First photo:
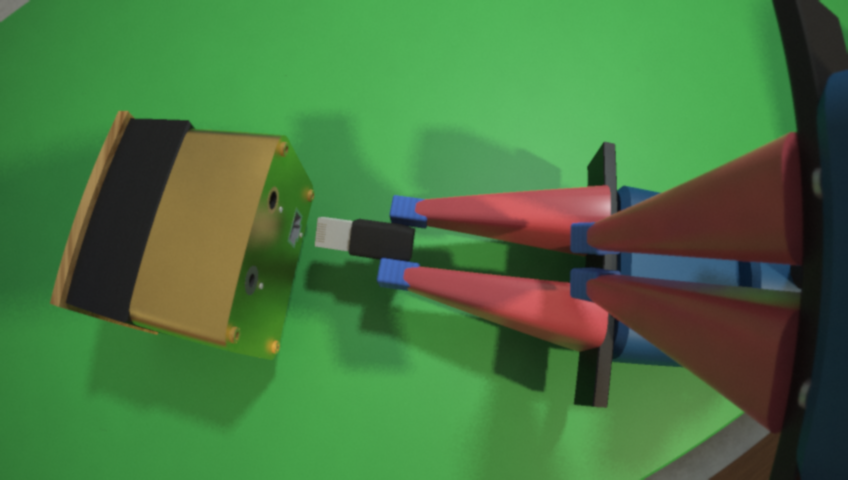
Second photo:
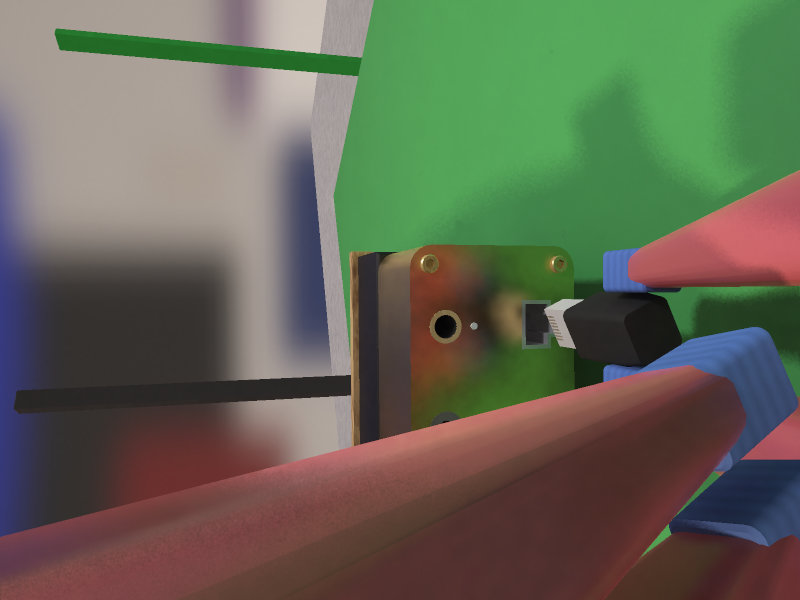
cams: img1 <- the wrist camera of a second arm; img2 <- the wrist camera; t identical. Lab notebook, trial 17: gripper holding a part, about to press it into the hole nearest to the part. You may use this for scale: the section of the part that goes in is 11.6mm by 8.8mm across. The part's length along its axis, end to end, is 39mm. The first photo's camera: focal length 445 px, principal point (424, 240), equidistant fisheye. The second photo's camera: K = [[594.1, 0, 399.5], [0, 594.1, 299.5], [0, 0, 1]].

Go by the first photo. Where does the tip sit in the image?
(318, 231)

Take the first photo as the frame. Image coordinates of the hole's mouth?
(295, 228)

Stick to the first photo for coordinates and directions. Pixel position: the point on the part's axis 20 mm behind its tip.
(365, 238)

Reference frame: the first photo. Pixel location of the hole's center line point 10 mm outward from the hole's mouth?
(318, 231)

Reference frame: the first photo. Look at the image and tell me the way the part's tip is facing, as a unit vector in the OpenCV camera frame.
[-0.99, -0.14, 0.06]

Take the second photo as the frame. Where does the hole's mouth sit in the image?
(536, 324)

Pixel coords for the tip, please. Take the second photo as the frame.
(560, 322)

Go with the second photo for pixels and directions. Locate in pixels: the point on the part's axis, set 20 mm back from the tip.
(602, 326)

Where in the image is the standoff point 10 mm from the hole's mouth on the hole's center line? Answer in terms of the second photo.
(553, 326)

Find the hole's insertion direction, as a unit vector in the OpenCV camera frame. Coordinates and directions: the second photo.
[-0.26, -0.01, 0.97]

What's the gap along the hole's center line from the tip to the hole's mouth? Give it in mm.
9.3 mm

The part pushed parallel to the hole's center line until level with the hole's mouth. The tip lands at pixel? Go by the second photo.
(544, 321)

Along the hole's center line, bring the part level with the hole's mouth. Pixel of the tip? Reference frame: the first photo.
(297, 228)

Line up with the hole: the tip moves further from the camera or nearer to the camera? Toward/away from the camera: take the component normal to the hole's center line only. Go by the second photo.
Nearer

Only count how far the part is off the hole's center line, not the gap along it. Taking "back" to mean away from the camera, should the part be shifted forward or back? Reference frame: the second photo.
forward

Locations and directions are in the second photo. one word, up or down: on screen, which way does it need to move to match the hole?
down

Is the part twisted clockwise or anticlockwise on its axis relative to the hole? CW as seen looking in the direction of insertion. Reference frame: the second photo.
Anticlockwise

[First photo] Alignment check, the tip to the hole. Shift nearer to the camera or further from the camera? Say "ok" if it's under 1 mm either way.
Nearer

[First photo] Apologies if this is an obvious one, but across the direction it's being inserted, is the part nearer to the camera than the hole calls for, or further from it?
further
